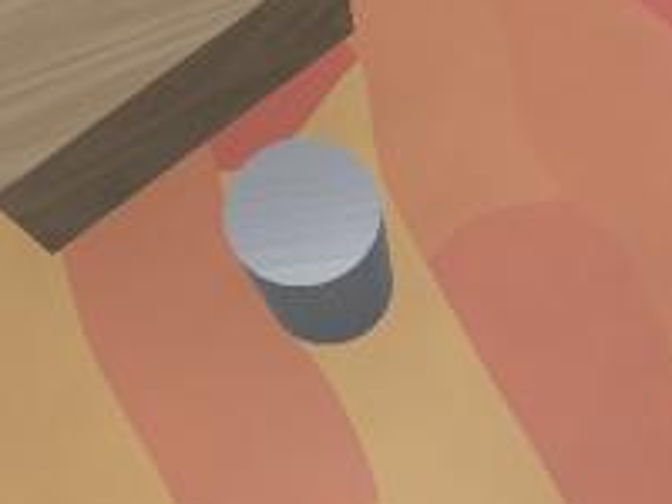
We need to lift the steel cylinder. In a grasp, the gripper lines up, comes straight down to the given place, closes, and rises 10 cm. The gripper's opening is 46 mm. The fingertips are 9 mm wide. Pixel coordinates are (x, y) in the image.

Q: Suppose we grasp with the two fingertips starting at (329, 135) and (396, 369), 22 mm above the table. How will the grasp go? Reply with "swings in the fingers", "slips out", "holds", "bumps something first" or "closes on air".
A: holds
